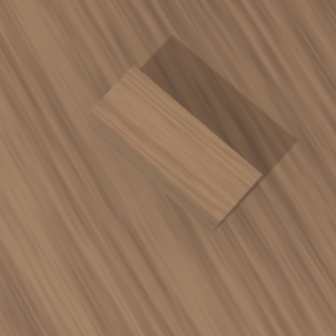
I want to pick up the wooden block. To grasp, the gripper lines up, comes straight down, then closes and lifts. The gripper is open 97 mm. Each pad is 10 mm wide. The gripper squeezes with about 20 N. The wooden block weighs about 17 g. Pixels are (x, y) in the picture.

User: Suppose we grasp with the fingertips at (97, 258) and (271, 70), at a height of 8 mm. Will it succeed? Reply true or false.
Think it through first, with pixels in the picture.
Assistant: Way in: clear.
The fingers overlap it by 12 mm from their tips.
Width at the pads: 23 mm
Once gripped, the pads press on it head-on.
Weight: about 17 g
Center of mass: (173, 149), 7 mm horizontally from the middle of where it's gripped
The pads can hold that.
Answer: true
